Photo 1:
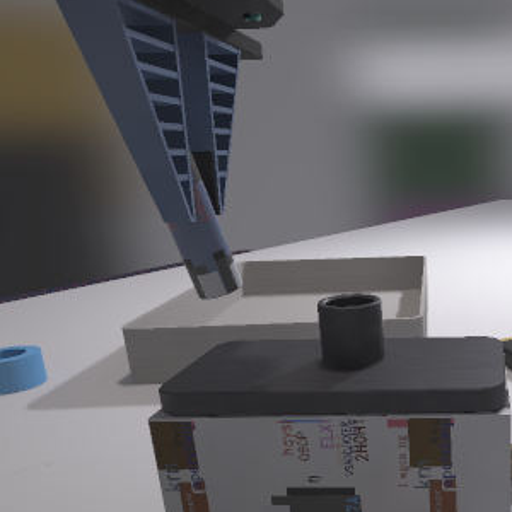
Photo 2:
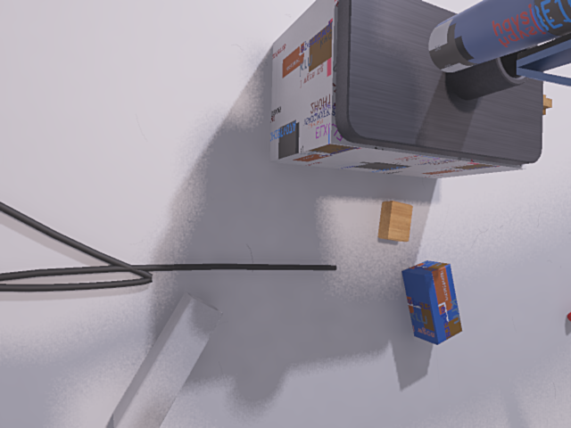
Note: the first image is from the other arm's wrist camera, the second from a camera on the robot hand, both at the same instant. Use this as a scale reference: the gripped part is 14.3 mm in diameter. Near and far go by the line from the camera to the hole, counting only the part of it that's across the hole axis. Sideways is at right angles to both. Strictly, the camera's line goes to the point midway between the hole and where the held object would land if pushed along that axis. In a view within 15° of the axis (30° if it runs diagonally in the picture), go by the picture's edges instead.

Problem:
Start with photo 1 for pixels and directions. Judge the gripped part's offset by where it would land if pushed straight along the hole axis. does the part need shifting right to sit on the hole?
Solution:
yes
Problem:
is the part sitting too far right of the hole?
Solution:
no
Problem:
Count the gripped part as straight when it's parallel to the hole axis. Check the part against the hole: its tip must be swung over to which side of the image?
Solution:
Left
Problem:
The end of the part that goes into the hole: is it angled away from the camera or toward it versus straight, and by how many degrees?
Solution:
Away from the camera, 5°
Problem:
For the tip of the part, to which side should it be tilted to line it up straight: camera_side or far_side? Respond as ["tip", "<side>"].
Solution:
["tip", "camera_side"]
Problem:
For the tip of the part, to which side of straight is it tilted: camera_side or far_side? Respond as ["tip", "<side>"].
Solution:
["tip", "far_side"]
